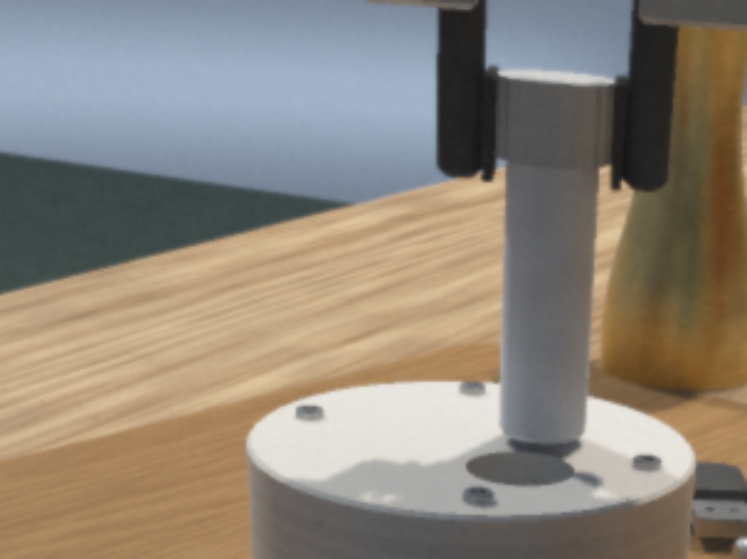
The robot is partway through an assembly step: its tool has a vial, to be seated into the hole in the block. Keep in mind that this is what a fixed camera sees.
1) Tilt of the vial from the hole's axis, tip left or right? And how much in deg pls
0 degrees
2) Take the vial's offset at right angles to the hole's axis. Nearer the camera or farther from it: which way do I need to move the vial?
Nearer the camera.
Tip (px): (542, 432)
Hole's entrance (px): (520, 468)
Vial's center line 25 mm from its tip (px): (547, 289)
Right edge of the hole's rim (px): (574, 471)
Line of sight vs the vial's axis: 73 degrees
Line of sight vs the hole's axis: 72 degrees
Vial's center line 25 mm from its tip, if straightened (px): (547, 289)
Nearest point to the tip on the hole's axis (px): (520, 459)
